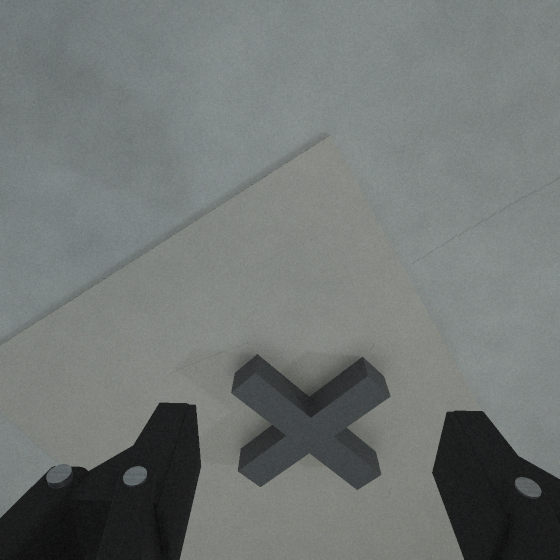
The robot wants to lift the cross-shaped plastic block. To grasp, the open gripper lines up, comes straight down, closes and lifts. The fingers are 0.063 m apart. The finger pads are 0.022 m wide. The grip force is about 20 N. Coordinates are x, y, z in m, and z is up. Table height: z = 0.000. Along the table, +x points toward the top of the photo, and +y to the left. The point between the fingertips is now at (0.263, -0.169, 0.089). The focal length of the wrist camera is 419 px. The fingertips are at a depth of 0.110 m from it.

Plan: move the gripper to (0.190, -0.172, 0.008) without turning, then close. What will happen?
It's held firmly, and lifts cleanly.

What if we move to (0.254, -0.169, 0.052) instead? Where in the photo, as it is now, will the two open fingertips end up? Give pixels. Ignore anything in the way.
(221, 374) and (400, 379)

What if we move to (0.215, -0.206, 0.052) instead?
(322, 458) and (484, 463)

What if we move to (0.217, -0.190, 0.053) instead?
(280, 455) and (444, 460)

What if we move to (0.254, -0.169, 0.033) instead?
(228, 344) and (388, 348)

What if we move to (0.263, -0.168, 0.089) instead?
(193, 435) and (433, 442)

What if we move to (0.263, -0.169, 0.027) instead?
(229, 318) and (388, 322)

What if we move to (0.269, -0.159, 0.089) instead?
(159, 416) and (404, 423)

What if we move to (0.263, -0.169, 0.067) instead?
(212, 382) and (415, 388)
